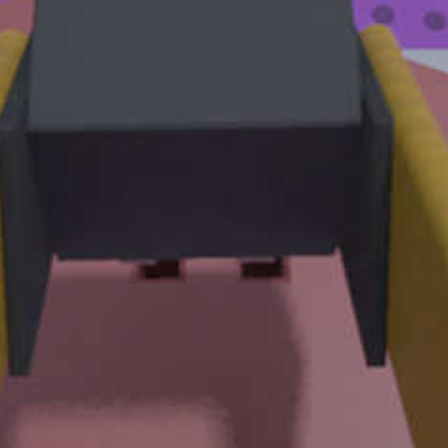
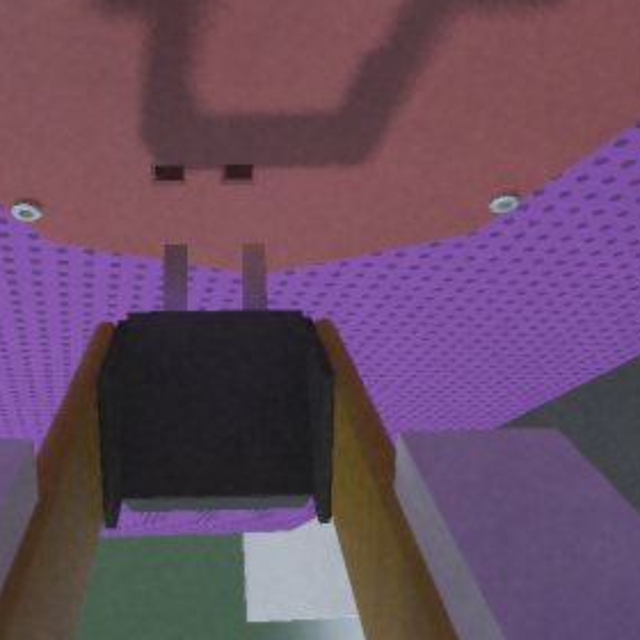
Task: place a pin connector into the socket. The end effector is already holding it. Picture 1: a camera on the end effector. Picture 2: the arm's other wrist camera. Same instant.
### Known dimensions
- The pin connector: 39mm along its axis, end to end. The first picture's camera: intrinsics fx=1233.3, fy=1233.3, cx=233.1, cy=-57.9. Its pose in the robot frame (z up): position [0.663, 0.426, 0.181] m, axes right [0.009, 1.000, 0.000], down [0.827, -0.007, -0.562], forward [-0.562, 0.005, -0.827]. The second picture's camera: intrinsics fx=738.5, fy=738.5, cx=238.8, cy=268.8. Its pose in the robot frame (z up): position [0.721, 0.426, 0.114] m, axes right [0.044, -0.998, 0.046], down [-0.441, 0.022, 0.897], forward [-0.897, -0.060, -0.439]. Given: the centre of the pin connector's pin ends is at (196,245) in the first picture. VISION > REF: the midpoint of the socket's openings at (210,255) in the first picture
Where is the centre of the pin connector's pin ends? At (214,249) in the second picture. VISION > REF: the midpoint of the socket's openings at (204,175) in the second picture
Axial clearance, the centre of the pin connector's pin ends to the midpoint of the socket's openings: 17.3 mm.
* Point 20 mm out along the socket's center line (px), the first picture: (207,186)
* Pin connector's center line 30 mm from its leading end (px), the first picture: (195,104)
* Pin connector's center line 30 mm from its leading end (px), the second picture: (217,441)
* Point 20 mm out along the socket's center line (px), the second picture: (207,279)
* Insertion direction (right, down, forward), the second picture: [-0.05, -0.90, 0.44]
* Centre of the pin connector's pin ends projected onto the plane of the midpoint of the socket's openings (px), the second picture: (211,158)
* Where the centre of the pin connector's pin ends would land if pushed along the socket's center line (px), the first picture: (200,300)
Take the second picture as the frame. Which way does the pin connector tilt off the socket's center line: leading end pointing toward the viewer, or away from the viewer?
Toward
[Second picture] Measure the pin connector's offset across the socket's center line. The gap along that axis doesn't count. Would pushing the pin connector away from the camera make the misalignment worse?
No
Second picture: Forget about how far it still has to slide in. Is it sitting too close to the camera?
Yes
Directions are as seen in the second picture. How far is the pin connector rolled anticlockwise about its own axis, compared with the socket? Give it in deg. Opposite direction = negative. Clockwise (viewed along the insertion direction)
1
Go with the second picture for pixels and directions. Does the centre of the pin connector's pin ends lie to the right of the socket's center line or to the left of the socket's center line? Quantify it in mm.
Right, 1.2 mm
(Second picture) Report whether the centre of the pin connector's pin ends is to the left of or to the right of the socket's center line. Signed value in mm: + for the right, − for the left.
1.2
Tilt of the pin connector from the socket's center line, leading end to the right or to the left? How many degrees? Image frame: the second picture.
Right, 1 degree
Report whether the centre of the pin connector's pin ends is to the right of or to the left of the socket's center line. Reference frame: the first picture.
Left
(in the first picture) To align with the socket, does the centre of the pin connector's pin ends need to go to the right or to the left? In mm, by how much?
Right, 1.4 mm
